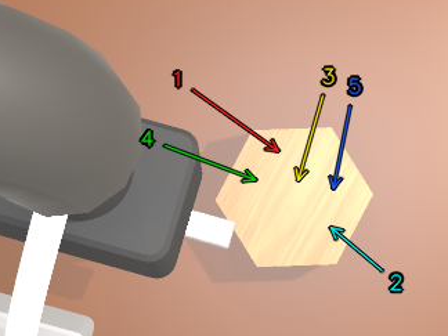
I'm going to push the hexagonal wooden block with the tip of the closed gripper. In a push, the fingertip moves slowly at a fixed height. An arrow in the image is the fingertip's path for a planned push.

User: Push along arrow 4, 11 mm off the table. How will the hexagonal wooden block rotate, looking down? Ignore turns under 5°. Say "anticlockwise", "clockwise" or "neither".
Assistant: neither
